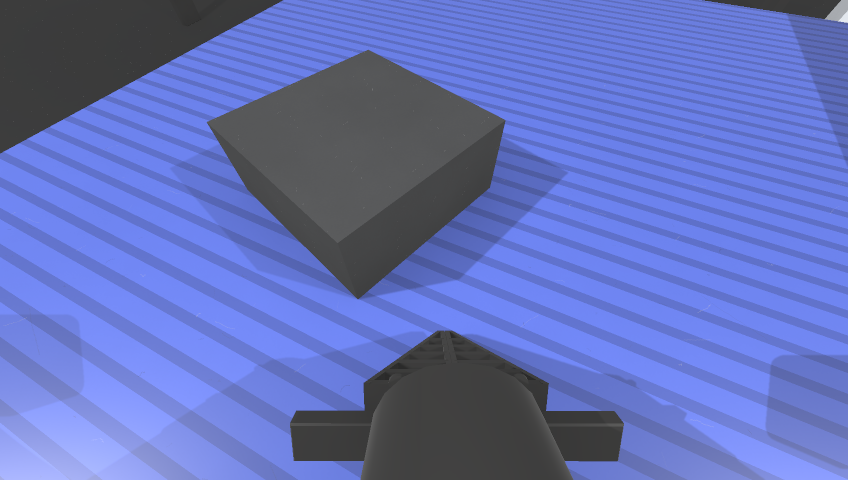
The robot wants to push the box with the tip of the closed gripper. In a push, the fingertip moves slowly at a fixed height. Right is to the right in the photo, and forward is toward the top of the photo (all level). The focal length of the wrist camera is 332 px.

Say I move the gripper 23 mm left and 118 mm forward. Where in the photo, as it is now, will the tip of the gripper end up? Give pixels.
(403, 165)

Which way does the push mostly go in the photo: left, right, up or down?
up

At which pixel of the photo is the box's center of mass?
(363, 158)

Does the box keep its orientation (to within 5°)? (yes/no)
no
